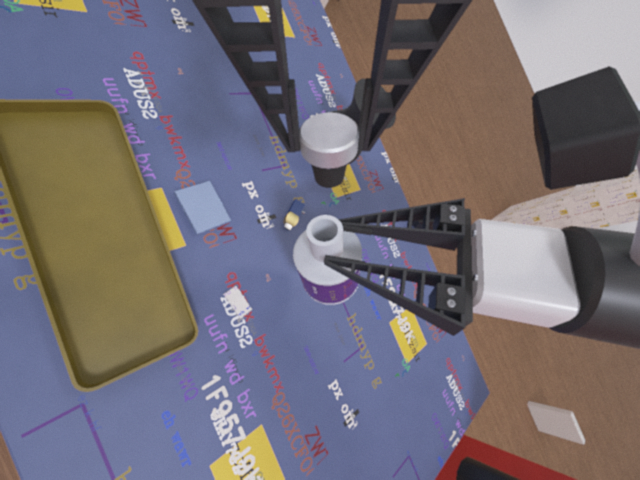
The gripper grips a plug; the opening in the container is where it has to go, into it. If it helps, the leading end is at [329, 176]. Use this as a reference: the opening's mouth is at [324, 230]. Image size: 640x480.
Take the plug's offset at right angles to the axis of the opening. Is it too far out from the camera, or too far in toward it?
Too far in toward the camera, 5 mm.
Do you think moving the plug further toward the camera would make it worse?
Yes
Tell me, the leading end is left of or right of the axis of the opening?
Right
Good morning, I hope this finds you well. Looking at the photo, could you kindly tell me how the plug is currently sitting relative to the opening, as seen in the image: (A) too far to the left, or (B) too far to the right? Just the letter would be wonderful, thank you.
B
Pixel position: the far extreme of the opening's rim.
[323, 218]
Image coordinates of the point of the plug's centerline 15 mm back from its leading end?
[329, 155]
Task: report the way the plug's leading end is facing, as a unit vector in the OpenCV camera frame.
[0.04, 0.51, 0.86]
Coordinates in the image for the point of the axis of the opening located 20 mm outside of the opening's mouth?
[322, 214]
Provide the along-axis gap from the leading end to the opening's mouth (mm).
61
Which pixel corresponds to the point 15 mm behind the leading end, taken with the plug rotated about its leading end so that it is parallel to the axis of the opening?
[327, 155]
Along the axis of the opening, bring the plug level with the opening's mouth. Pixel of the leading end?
[333, 234]
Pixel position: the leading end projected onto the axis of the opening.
[317, 171]
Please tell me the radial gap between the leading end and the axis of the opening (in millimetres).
8
